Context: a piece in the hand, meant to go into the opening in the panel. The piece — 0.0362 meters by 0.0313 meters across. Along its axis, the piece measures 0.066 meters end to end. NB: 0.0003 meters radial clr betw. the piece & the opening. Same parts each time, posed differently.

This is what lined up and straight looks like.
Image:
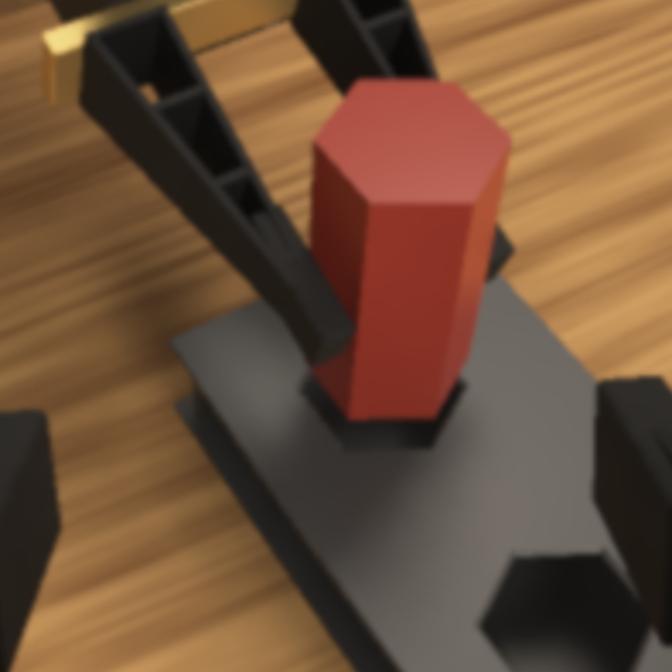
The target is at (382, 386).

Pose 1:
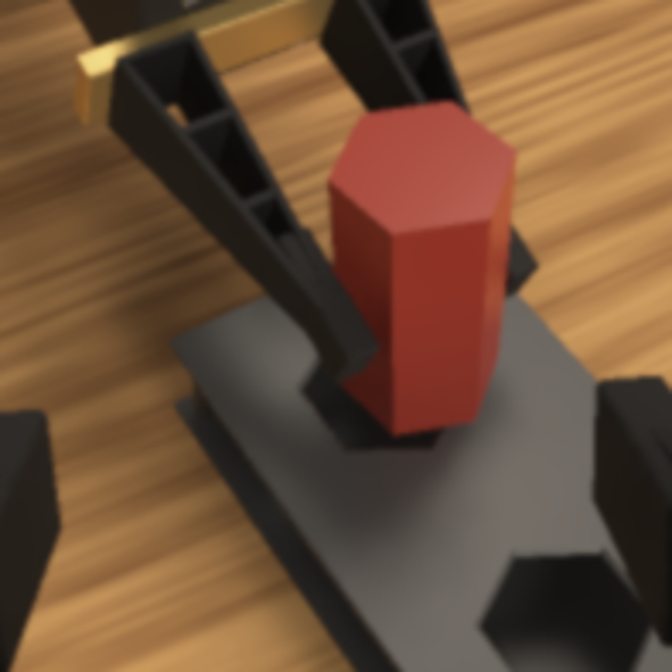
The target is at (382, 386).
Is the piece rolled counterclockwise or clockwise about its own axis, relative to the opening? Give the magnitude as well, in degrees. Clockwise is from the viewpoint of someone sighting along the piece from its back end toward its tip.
Counterclockwise, 7 degrees
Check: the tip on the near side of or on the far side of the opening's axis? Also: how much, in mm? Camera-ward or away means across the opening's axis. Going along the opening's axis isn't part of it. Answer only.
Far side, 4.7 mm
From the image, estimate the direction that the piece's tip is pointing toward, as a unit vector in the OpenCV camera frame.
[0.08, 0.66, 0.74]

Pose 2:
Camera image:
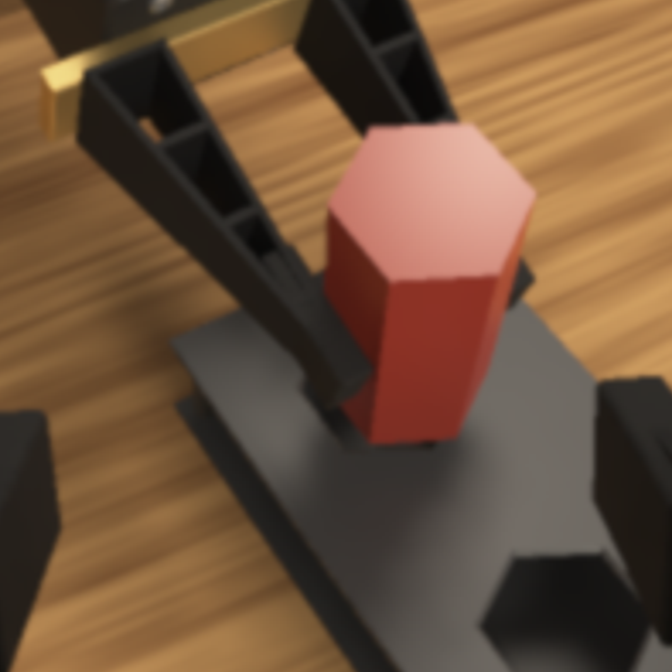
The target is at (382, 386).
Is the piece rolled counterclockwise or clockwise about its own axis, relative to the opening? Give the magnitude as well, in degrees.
Counterclockwise, 2 degrees
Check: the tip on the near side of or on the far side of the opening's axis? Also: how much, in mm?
Near side, 5.1 mm
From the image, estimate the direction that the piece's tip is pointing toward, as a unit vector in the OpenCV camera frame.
[0.02, 0.55, 0.84]

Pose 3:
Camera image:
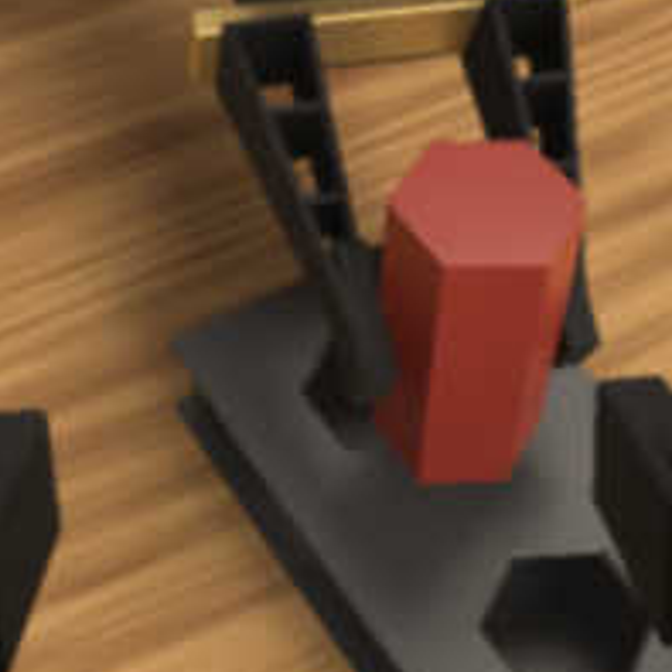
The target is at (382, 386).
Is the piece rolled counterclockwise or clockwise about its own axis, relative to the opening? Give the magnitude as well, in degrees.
Clockwise, 2 degrees
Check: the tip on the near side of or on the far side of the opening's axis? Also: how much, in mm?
Near side, 10.5 mm
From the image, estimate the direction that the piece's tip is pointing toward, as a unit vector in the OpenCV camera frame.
[0.02, 0.70, 0.72]

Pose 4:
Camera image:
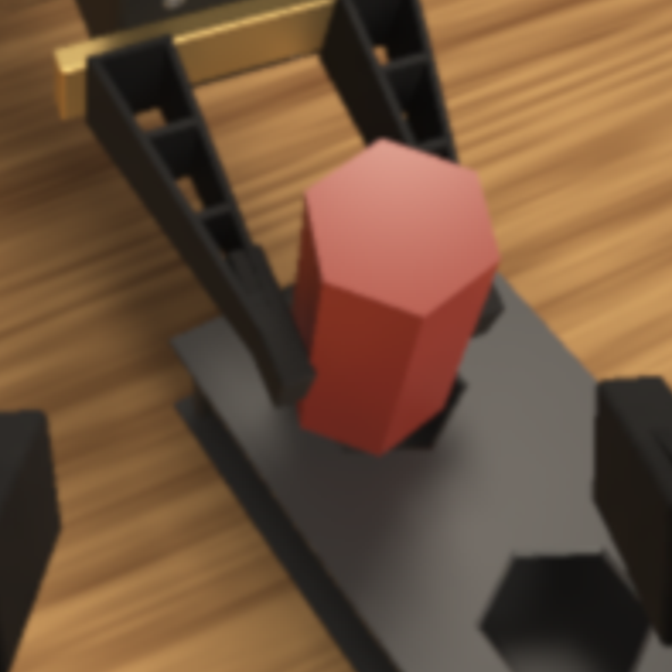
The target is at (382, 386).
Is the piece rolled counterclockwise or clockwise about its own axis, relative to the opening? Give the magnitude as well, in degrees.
Clockwise, 22 degrees
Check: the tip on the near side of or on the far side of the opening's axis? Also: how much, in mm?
Near side, 3.3 mm
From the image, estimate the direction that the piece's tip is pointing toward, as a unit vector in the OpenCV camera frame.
[-0.03, 0.51, 0.86]

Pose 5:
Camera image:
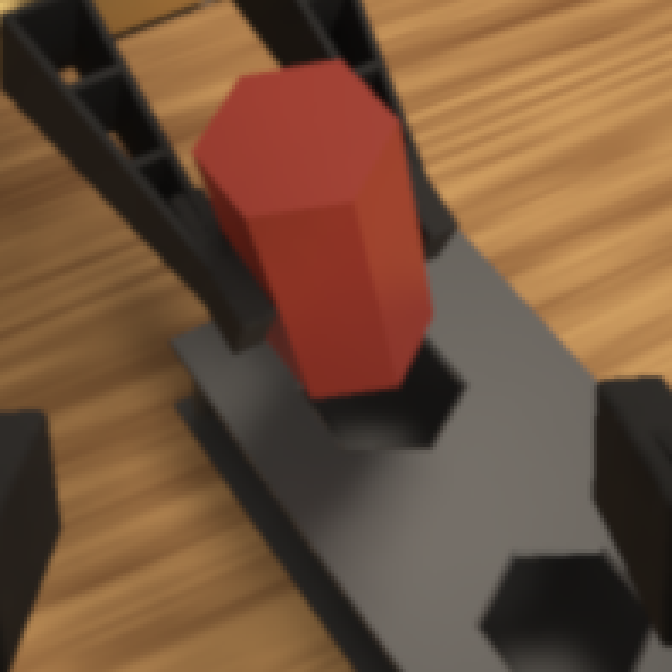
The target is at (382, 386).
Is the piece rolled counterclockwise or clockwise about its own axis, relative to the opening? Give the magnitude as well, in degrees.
Counterclockwise, 1 degree
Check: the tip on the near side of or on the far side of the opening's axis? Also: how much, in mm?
Far side, 0.4 mm
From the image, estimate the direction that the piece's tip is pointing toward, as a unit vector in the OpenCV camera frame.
[0.20, 0.56, 0.81]

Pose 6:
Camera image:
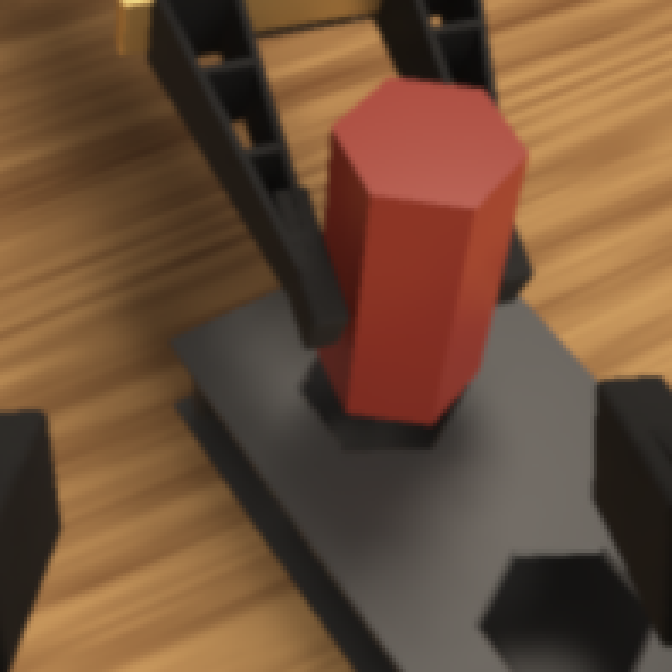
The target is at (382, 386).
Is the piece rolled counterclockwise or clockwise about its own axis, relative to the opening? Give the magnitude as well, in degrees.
Clockwise, 10 degrees
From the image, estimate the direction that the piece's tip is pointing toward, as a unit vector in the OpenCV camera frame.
[-0.02, 0.67, 0.74]

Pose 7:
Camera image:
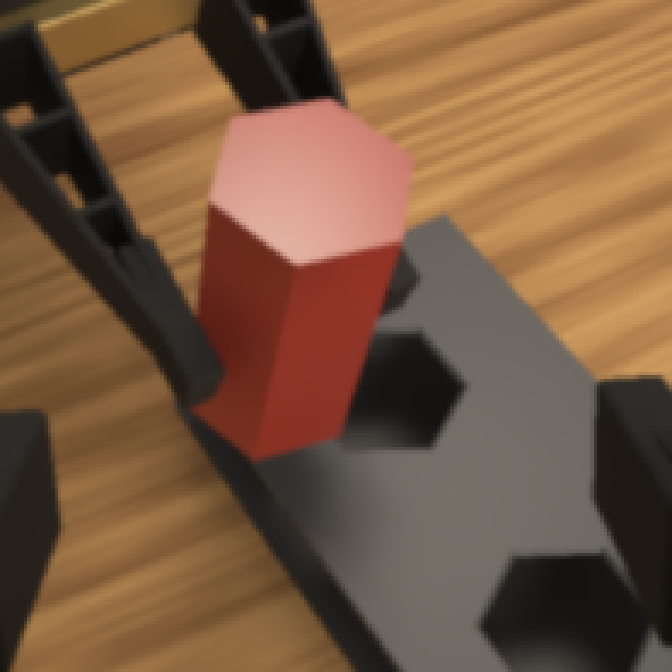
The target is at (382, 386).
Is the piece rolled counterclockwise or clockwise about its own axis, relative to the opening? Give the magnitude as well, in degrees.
Counterclockwise, 19 degrees
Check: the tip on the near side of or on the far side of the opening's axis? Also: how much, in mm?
Near side, 16.2 mm
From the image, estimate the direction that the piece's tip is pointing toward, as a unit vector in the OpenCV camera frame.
[-0.11, 0.60, 0.79]
